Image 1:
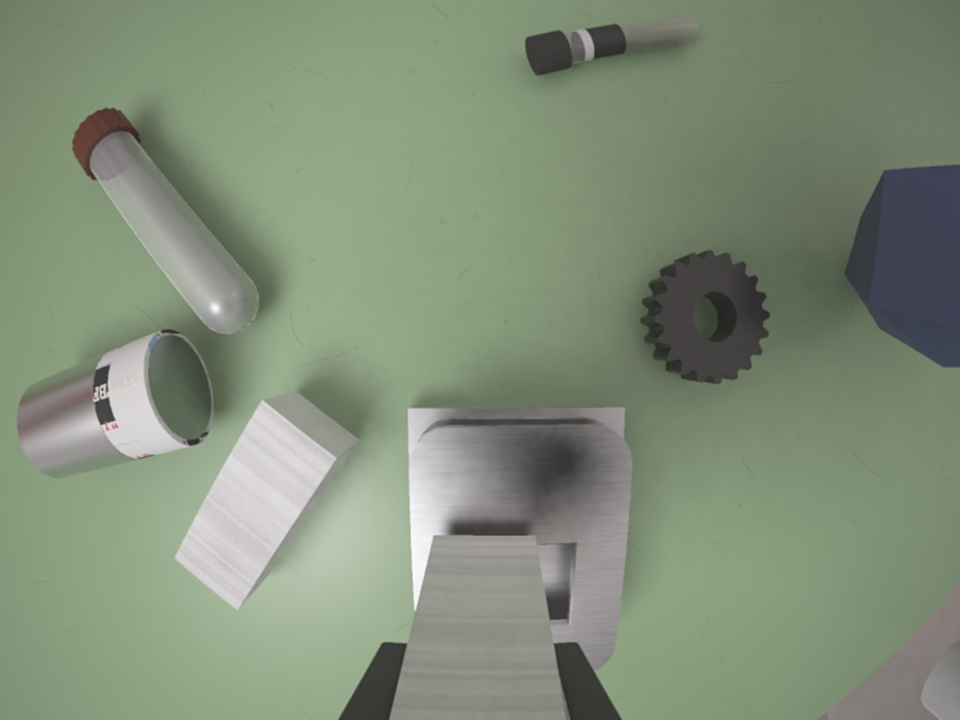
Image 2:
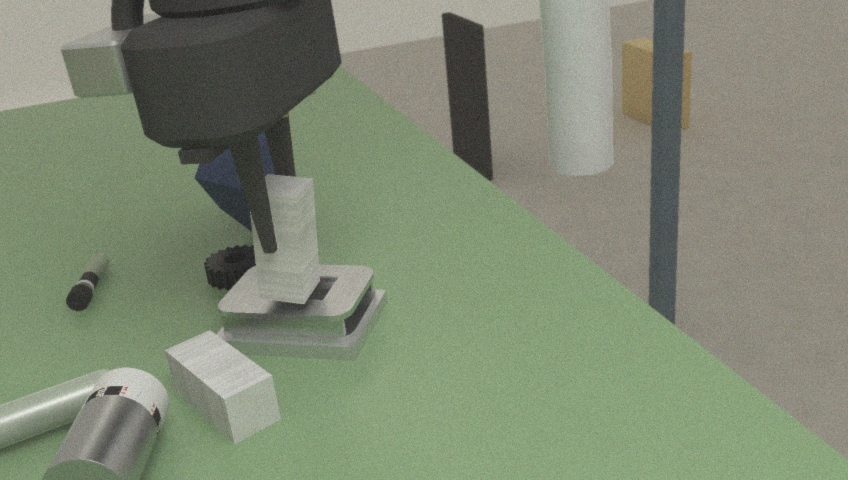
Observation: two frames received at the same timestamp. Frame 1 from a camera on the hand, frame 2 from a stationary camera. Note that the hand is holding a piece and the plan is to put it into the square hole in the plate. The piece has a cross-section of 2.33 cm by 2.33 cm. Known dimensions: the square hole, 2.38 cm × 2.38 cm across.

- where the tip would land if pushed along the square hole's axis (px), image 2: (291, 296)
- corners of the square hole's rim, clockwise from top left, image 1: (476, 546), (574, 544), (569, 625), (477, 628)
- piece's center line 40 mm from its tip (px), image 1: (480, 698)
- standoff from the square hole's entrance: 4.1 mm
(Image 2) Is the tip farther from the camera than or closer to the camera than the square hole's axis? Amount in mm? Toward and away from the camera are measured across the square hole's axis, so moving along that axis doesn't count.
closer, 6.9 mm
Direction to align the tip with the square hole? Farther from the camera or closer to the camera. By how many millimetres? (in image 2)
farther, 6.9 mm
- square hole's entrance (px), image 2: (308, 287)
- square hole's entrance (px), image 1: (524, 588)
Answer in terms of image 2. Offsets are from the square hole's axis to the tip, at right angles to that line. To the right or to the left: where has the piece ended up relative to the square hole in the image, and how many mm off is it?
To the left, 9.2 mm
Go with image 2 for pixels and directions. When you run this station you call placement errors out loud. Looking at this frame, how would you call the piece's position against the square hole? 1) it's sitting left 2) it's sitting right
1
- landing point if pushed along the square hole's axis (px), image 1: (484, 570)
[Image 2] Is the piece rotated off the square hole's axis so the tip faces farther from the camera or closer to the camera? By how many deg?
farther, 4°
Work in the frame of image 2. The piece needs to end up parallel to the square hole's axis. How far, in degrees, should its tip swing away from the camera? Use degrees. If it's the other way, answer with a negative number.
-4
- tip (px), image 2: (290, 289)
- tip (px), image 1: (484, 577)
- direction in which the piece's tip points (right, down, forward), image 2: [0.00, 0.88, 0.47]
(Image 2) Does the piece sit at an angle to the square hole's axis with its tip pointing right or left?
left
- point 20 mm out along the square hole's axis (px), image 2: (302, 252)
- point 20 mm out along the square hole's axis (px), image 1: (532, 631)
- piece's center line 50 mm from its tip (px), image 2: (282, 199)
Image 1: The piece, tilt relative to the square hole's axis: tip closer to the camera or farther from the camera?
closer
